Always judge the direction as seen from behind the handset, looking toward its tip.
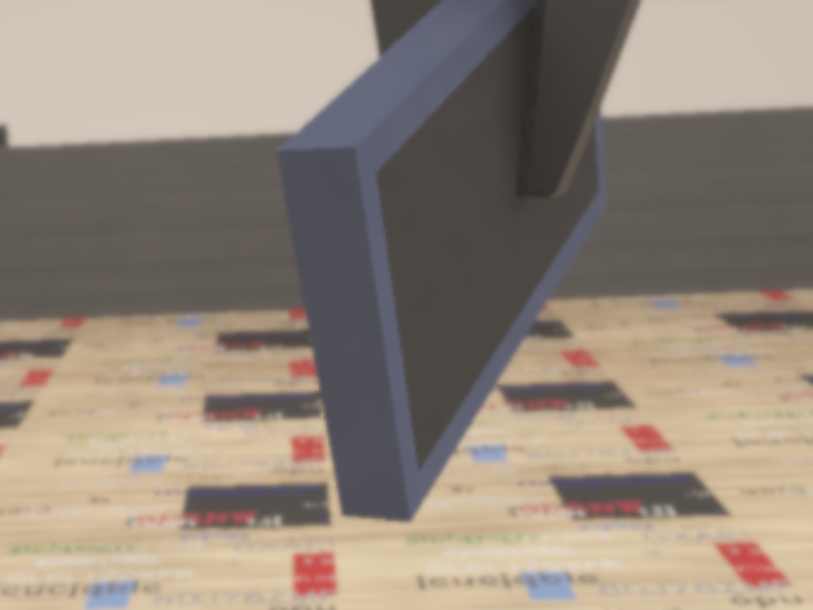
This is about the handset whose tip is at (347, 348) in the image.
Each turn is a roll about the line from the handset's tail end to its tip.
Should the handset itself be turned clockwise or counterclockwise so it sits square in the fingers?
counterclockwise
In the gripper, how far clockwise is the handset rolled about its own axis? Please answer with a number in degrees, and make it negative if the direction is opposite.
+4
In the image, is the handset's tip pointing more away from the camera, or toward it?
toward
